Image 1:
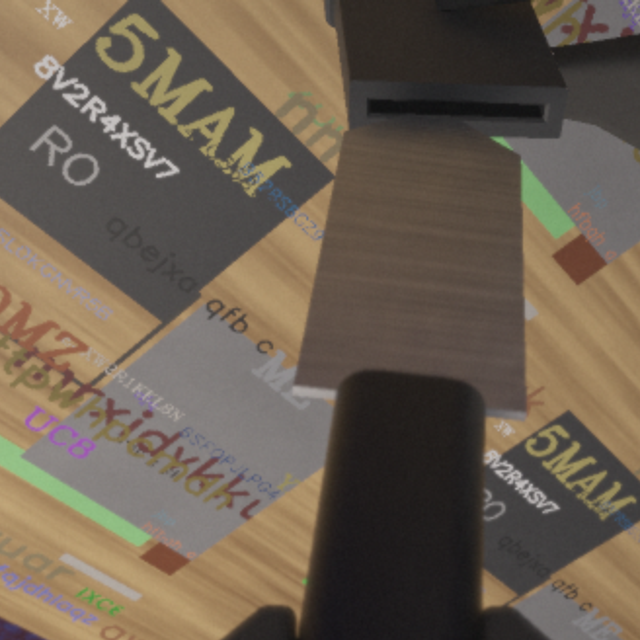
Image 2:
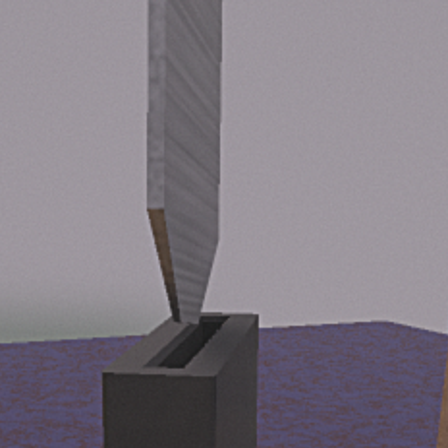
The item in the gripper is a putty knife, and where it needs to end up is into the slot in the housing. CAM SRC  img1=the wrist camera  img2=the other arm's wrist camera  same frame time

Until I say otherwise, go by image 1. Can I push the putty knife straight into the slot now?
No. Swing the putty knife's back end 9.0 degrees to the right and 2.1 degrees away from the viewer, pivoting on its leading end. Shift the putty knife 3.6 mm to the right. Then guide it straight in.
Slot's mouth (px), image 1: (458, 110)
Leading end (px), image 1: (435, 119)
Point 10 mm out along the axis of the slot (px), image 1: (468, 145)
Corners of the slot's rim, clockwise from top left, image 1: (370, 100), (546, 106), (543, 119), (369, 114)
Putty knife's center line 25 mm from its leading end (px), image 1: (426, 215)
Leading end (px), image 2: (186, 323)
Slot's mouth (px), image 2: (192, 338)
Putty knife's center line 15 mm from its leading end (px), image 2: (188, 140)
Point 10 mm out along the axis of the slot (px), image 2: (193, 212)
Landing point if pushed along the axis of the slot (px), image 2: (186, 331)
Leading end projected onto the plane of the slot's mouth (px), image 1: (434, 117)
